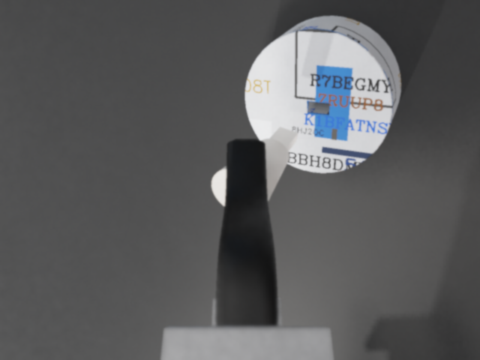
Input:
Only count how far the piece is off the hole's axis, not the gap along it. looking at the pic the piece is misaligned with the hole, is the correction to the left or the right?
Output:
to the right

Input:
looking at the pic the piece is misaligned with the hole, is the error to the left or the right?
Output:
to the left

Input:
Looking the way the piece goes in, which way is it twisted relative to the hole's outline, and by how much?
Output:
Clockwise, 11.7°

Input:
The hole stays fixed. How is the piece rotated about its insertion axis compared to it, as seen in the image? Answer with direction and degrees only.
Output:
clockwise 11.7 degrees

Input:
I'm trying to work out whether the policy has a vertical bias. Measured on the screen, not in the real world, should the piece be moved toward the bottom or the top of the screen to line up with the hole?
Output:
Top
